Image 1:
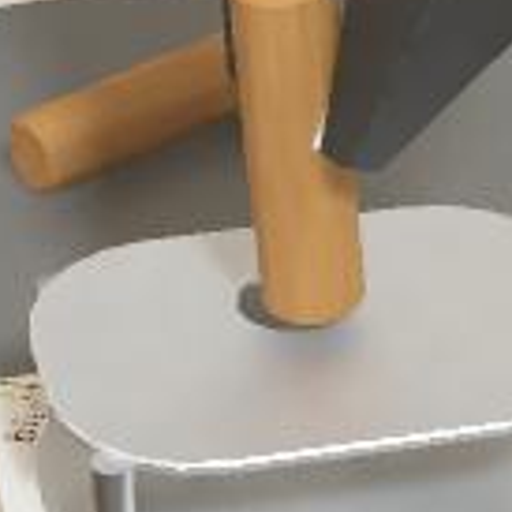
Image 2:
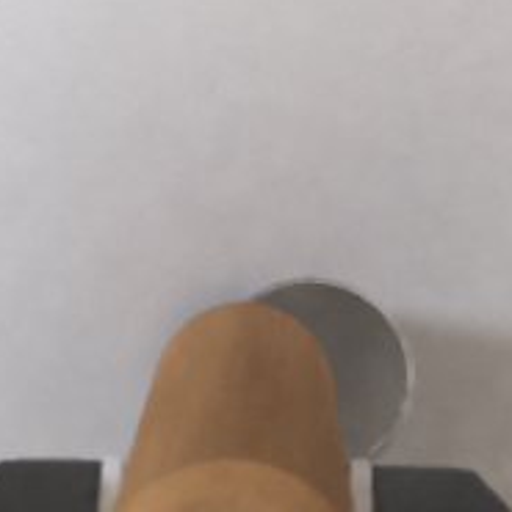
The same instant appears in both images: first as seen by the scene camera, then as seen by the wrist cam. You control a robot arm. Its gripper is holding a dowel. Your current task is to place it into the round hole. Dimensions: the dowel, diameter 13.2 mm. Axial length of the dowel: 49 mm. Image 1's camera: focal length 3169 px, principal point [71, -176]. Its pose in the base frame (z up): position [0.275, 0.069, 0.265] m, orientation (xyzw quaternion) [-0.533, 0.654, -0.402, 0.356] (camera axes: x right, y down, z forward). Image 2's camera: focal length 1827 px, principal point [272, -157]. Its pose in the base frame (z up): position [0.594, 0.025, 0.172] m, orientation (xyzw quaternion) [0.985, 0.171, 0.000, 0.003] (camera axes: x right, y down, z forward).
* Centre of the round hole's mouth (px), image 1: [292, 296]
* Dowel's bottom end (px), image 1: [314, 300]
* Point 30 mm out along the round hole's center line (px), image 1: [291, 94]
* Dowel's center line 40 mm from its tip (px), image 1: [287, 33]
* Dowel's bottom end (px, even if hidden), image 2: [243, 389]
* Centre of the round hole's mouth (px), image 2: [311, 380]
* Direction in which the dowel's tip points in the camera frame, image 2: [0.00, 0.09, 1.00]
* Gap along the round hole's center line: 2.3 mm
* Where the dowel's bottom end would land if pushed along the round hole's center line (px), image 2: [243, 380]
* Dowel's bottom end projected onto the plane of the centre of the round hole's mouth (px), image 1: [314, 315]
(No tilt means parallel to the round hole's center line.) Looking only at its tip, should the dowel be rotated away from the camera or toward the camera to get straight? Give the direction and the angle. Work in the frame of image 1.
Toward the camera, 3°
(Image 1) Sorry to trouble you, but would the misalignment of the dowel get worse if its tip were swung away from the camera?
Yes
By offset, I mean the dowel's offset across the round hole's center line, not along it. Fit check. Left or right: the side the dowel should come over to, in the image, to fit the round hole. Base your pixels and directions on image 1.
Left
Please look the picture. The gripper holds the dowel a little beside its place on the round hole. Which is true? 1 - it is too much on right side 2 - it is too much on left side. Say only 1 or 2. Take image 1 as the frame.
1
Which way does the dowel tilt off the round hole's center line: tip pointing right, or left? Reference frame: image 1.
Right
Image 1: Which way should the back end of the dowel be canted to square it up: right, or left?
It should be canted right.
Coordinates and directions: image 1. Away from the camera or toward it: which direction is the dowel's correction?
Away from the camera.
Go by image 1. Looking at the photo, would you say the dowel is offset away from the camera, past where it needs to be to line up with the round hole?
No
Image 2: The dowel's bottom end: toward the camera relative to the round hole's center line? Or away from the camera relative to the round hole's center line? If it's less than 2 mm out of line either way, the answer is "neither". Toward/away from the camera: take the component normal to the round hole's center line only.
neither
